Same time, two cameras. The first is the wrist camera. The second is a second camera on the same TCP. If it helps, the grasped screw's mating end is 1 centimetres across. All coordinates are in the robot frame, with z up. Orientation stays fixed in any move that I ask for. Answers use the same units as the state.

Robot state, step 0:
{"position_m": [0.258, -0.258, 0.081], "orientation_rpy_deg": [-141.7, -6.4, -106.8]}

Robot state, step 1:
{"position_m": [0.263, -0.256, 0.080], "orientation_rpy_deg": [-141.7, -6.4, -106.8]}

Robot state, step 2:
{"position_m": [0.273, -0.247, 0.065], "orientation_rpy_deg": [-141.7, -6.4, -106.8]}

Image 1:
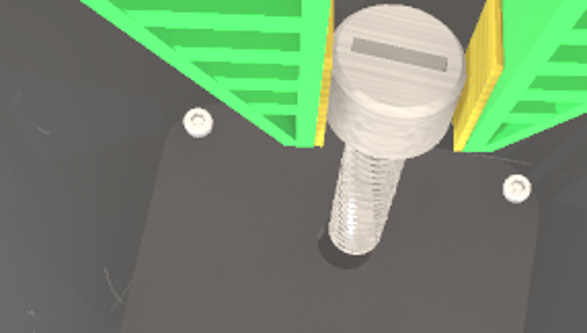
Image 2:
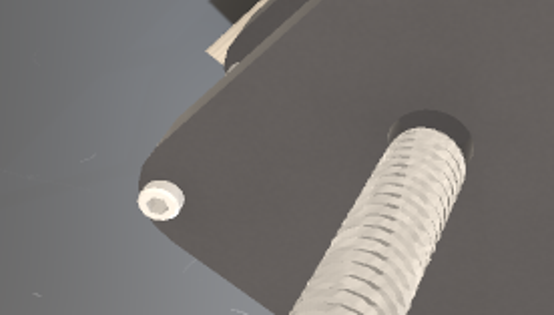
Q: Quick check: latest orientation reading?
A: [-141.7, -6.4, -106.8]

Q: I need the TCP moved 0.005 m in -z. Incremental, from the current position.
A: [0.000, 0.000, -0.005]

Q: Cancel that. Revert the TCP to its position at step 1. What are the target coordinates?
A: [0.263, -0.256, 0.080]
